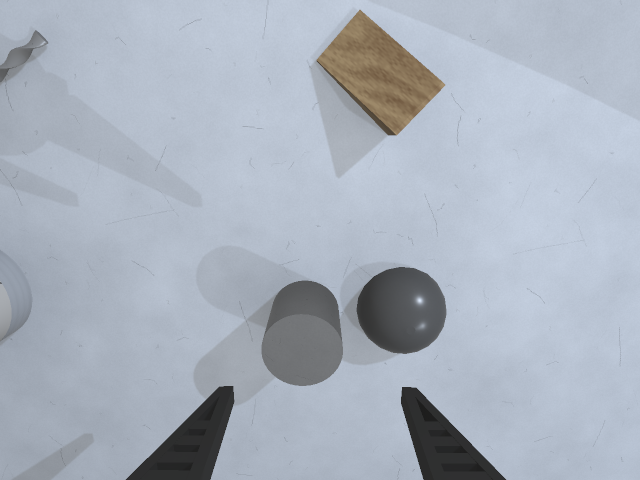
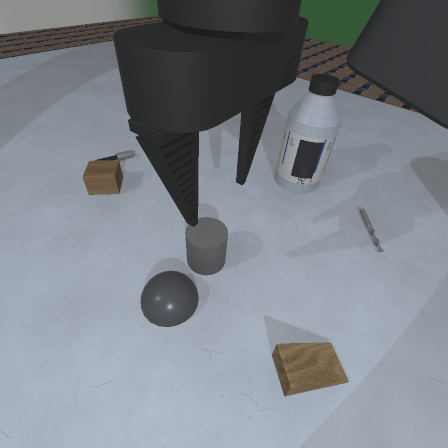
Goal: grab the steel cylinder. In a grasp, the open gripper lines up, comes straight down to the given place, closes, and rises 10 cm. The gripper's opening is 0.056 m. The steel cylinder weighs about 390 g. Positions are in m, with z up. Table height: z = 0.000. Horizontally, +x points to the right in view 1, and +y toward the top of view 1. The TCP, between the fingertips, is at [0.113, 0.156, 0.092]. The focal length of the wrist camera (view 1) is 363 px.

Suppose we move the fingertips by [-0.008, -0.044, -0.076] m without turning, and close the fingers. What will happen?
The fingers miss it, and close on air.

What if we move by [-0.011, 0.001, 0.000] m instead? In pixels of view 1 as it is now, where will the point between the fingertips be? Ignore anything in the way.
[285, 391]

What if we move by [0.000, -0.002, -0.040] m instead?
[318, 336]

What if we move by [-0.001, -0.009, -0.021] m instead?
[316, 378]

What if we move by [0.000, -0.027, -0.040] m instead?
[318, 383]
